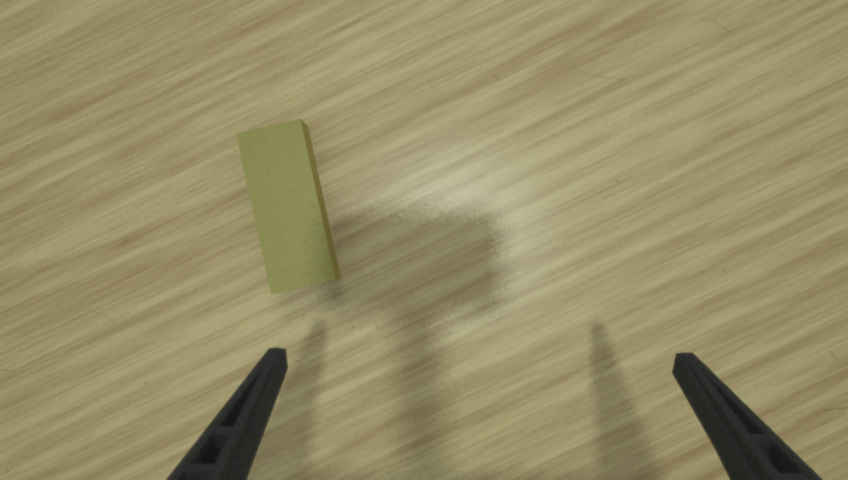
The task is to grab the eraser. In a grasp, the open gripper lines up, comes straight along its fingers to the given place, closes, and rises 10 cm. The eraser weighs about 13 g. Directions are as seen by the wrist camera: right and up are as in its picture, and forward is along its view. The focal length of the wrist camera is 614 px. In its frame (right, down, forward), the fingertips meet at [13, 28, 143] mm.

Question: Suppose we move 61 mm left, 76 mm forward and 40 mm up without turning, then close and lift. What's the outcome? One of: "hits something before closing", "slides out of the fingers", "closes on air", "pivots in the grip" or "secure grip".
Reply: secure grip

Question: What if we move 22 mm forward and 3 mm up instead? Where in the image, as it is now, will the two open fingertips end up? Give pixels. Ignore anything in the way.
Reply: [305, 332] and [640, 336]

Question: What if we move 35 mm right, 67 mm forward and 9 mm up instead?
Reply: [433, 295] and [696, 298]

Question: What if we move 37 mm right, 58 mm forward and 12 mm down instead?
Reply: [440, 360] and [716, 364]

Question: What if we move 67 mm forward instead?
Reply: [330, 320] and [593, 323]
